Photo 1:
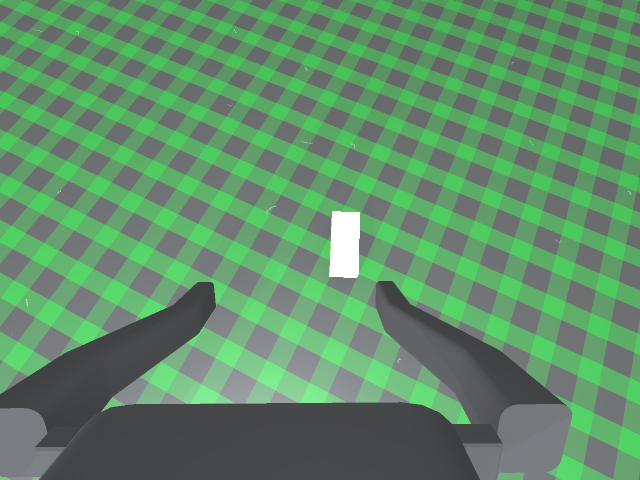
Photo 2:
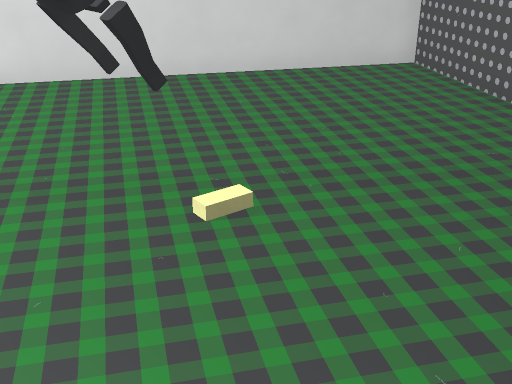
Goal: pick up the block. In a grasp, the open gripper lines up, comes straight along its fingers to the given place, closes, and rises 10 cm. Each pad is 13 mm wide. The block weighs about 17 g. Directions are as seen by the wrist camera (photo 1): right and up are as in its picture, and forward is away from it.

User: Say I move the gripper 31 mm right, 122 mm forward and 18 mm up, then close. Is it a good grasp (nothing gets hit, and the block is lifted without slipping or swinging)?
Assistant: No.

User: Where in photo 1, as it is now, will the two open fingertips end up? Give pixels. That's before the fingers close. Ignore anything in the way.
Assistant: (300, 247) and (388, 247)

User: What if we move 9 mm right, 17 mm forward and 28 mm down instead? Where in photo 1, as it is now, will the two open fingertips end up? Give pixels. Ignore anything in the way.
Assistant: (244, 347) and (388, 346)

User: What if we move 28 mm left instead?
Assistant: (151, 295) and (312, 294)

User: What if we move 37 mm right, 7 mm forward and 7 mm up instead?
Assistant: (300, 278) and (452, 277)

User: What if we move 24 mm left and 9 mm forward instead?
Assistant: (169, 292) and (320, 291)

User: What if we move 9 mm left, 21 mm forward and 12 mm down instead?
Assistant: (209, 312) and (350, 311)

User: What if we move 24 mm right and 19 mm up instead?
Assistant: (269, 253) and (429, 252)

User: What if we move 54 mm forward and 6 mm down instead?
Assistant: (242, 291) and (360, 290)

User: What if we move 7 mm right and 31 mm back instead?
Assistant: (207, 310) and (410, 309)
